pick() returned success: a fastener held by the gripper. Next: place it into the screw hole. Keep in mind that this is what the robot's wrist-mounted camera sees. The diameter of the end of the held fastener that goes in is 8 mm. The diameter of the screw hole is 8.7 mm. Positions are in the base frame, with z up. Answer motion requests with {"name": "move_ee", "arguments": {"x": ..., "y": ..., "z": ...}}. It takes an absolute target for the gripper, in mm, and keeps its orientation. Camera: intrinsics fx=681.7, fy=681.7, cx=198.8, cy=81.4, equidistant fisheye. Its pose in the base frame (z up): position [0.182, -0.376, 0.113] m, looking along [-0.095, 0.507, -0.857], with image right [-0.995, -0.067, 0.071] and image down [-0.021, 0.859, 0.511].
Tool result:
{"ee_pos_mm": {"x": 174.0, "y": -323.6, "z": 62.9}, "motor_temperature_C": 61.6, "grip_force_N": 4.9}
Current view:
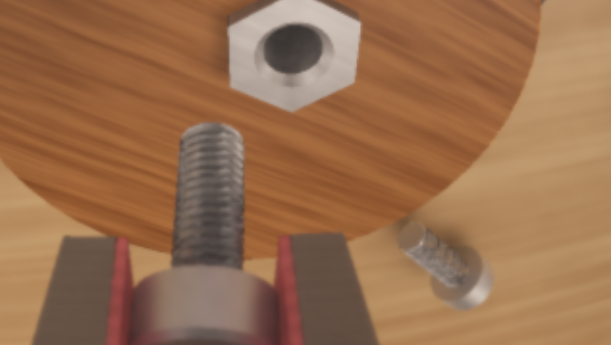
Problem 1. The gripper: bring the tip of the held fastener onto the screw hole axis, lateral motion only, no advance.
{"name": "move_ee", "arguments": {"x": 162.3, "y": -325.3, "z": 63.9}}
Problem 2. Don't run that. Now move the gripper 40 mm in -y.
{"name": "move_ee", "arguments": {"x": 174.0, "y": -363.6, "z": 62.9}}
